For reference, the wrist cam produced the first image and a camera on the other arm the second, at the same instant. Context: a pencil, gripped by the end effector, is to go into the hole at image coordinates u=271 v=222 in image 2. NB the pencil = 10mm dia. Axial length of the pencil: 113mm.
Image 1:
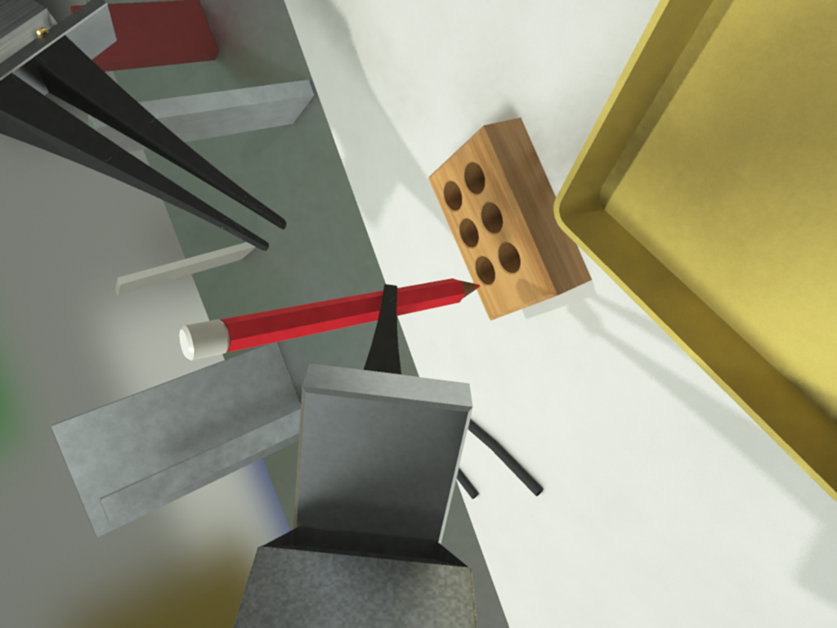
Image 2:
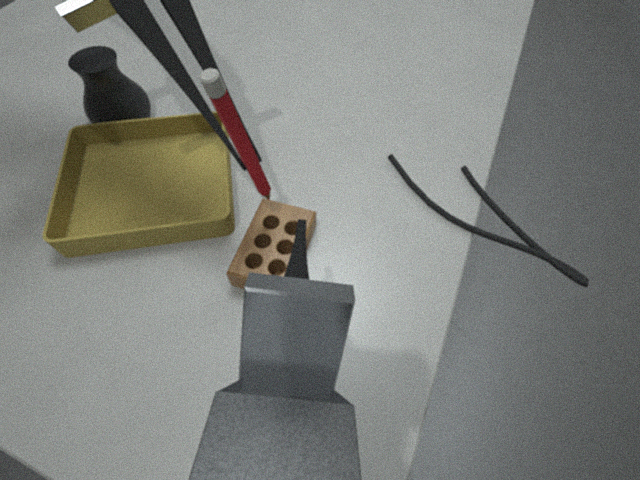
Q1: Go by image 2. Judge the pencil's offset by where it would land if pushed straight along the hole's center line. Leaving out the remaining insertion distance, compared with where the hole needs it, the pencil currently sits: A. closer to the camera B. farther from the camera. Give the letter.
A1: B

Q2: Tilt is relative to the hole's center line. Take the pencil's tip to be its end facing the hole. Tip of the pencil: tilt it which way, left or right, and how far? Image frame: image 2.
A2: 10° to the left

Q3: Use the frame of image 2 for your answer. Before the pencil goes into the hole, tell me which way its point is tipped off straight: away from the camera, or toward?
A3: Away

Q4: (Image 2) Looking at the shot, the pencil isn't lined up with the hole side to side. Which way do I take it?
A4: Left
